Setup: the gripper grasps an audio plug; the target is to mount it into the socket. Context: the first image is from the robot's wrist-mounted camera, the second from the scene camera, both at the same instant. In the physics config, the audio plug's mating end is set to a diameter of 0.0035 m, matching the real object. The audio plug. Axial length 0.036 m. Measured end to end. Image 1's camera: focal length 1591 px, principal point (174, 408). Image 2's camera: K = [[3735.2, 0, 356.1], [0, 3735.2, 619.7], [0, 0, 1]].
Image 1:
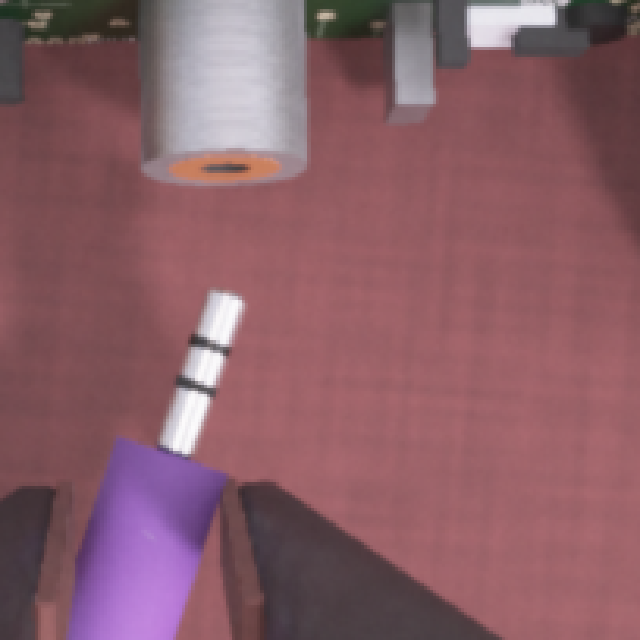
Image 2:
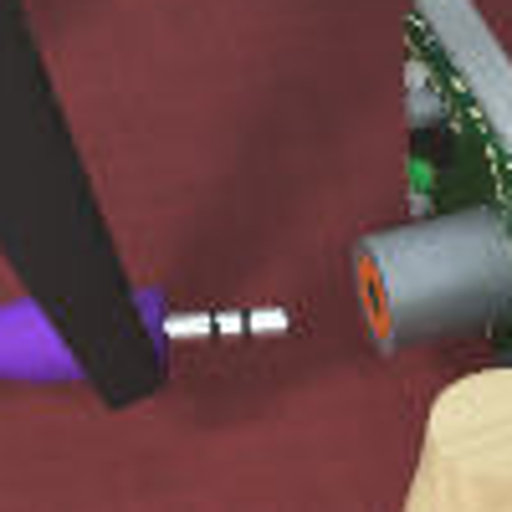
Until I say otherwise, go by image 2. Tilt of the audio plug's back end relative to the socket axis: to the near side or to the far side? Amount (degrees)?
17° to the far side
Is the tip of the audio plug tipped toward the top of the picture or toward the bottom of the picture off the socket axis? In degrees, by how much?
11° down
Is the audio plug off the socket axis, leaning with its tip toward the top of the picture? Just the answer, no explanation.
No
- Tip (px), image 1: (228, 292)
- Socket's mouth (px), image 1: (225, 168)
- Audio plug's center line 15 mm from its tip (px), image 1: (169, 466)
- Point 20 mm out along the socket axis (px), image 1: (229, 412)
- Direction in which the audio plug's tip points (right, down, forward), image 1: [0.32, -0.95, 0.02]
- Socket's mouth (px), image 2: (374, 297)
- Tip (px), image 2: (288, 322)
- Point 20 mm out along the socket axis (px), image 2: (205, 343)
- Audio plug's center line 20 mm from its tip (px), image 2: (111, 334)
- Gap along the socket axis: 10.2 mm
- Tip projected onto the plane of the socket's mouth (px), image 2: (374, 299)
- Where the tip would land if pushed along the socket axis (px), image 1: (225, 168)
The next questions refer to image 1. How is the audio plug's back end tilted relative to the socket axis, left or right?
Left
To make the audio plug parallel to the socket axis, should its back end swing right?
Yes
